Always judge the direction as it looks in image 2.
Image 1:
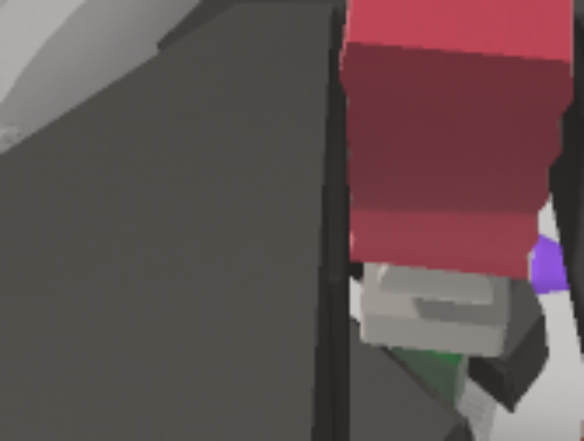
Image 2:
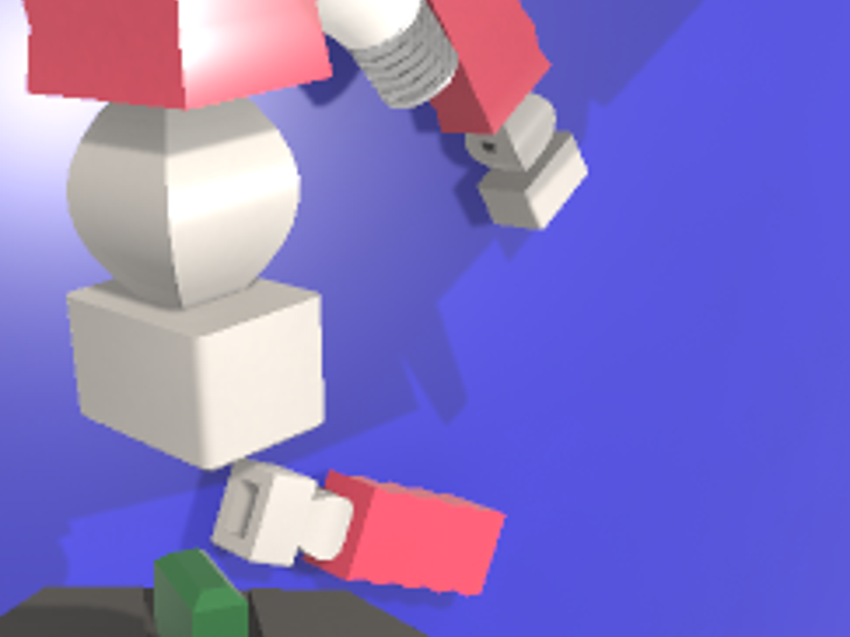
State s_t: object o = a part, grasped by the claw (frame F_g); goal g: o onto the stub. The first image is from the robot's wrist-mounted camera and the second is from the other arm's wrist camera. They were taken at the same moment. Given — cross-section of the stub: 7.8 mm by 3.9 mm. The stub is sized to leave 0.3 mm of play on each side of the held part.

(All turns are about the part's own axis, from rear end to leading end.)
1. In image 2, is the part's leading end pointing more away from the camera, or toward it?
Away
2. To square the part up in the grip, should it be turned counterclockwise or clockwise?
Counterclockwise
